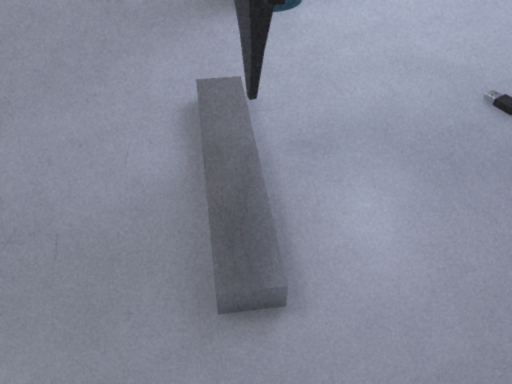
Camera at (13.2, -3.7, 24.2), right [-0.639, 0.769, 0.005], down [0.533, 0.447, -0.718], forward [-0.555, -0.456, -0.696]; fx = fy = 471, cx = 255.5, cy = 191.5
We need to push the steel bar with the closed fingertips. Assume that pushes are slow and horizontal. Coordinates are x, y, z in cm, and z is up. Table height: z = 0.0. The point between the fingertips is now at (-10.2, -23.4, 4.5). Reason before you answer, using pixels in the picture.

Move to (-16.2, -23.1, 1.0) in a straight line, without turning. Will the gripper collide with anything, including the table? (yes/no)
Path of the gripper's tip: (251, 98) to (298, 104)
Height above the table: 4.5 cm to 1.0 cm
Nothing is in the way.
Answer: no
